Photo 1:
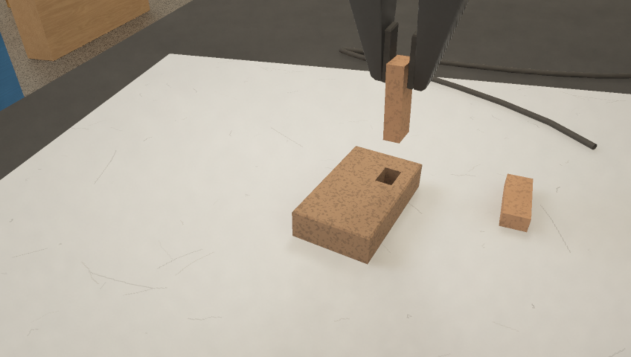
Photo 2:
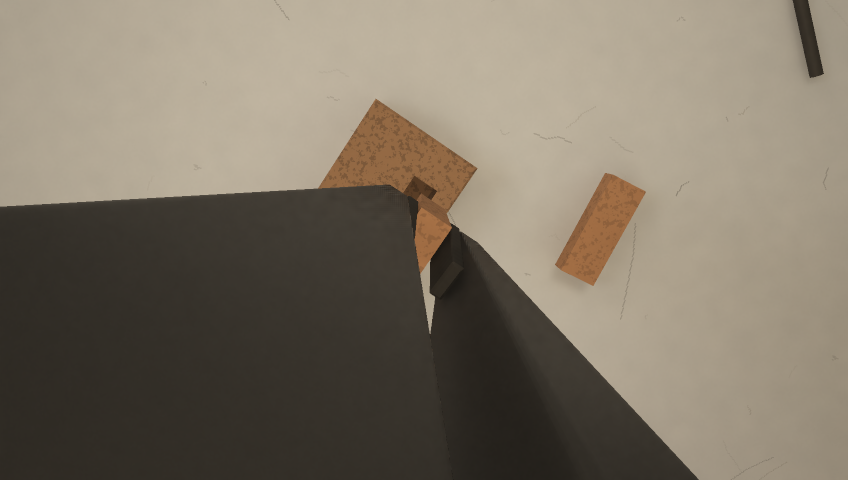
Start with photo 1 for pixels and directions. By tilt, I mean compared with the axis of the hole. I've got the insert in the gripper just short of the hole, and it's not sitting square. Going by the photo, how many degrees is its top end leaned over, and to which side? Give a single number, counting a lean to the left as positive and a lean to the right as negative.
3°
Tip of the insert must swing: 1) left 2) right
1
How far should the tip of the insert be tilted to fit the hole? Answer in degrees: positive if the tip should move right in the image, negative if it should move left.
-3°
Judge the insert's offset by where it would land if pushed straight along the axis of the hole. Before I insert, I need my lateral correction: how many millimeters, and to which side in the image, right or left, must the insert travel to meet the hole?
1.3 mm, left
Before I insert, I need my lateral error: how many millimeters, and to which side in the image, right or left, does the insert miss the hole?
1.3 mm, right
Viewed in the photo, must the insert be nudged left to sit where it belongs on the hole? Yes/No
Yes
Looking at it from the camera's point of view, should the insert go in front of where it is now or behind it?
behind
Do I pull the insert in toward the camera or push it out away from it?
Push it out away from the camera, 1.6 mm.
